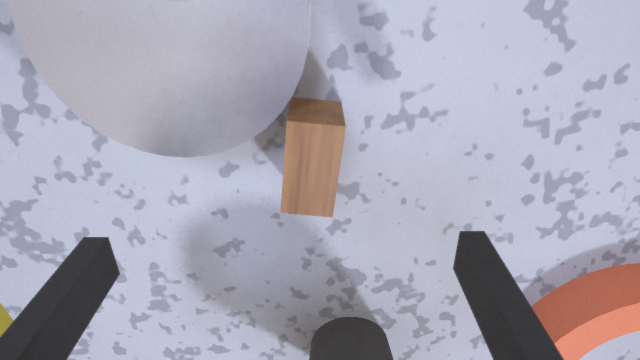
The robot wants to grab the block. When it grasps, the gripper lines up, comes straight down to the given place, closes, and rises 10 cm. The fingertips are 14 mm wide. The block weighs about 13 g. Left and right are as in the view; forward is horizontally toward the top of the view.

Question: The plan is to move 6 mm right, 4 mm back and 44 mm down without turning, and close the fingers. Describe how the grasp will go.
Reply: It's held firmly, and lifts cleanly.
